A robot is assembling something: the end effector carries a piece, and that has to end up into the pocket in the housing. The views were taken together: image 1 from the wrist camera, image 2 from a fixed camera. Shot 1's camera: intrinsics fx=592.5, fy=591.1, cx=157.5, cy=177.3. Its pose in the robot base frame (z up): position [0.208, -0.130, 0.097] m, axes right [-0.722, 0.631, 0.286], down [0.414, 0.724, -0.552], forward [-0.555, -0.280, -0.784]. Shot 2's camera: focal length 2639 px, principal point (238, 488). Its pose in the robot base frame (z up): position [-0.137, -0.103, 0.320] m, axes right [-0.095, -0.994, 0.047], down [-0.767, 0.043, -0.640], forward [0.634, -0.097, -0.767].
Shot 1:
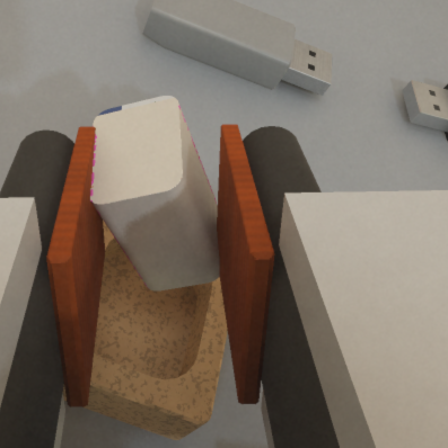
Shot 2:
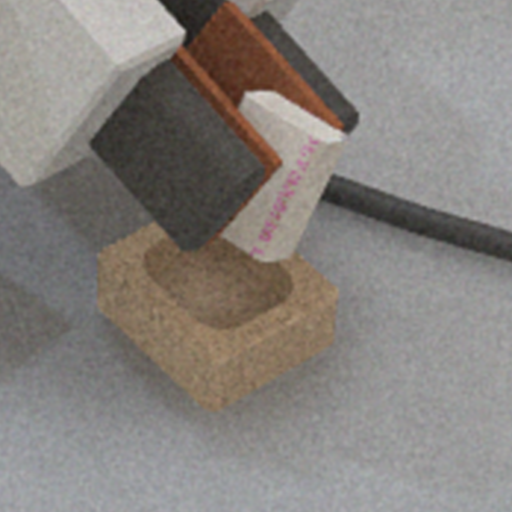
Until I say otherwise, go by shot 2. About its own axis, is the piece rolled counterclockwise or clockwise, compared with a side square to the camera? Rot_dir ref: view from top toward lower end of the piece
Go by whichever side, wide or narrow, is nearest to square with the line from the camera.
clockwise

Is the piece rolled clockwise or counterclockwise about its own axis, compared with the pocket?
counterclockwise

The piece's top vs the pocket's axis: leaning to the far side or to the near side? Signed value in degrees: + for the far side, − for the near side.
27

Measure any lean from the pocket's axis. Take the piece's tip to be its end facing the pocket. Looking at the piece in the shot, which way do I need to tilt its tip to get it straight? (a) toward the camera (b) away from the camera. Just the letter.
b

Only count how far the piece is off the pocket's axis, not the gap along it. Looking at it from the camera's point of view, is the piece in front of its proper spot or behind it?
front

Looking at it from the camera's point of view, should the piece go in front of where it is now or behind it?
behind

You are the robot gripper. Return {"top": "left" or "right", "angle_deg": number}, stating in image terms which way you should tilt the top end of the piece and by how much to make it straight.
{"top": "left", "angle_deg": 22}
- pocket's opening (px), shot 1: (150, 300)
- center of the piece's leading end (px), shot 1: (181, 240)
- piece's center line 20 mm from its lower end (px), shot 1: (138, 154)
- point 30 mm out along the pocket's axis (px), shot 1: (219, 203)
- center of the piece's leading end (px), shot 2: (239, 235)
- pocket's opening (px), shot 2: (217, 272)
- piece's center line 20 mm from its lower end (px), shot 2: (293, 124)
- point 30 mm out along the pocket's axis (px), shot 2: (225, 136)
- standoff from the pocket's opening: 12.4 mm
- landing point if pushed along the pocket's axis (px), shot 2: (236, 289)
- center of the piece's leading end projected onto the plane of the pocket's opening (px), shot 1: (157, 275)

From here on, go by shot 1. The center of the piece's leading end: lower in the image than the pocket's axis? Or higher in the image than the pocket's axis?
higher

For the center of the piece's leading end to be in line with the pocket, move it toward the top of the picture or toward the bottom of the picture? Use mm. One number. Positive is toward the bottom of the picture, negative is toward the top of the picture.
4.6
